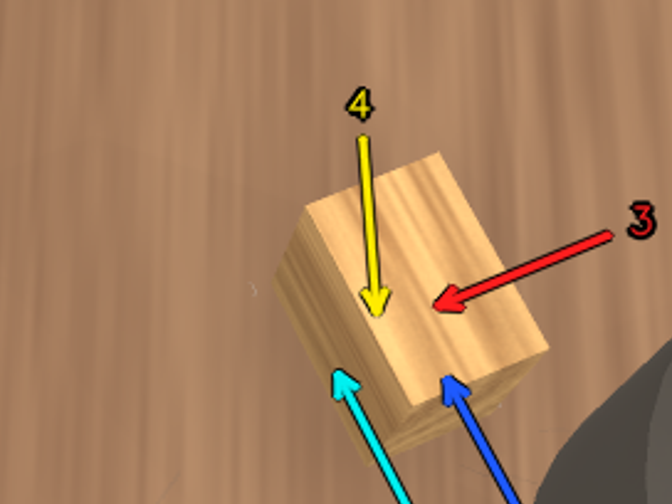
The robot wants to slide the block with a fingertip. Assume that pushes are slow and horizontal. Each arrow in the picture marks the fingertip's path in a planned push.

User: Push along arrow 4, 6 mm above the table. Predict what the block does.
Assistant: It slides along with almost no turn.
